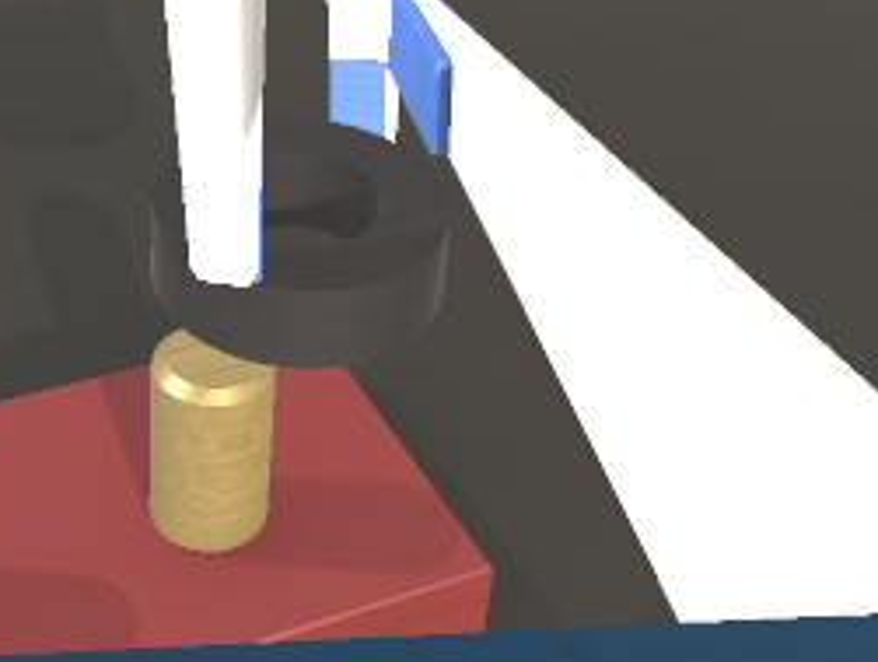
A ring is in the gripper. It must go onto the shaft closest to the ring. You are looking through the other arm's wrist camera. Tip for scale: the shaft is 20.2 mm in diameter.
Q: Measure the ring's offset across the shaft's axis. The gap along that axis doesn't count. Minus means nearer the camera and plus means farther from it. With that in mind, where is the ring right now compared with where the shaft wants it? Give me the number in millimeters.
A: -13.4 mm
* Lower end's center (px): (296, 273)
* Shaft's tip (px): (213, 354)
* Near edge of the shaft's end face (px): (211, 388)
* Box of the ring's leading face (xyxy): [151, 191, 440, 370]
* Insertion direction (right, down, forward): [-0.02, 0.87, 0.50]
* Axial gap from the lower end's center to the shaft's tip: 27.5 mm
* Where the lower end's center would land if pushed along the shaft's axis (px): (286, 416)
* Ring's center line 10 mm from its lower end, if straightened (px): (299, 217)
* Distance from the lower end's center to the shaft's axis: 18.0 mm
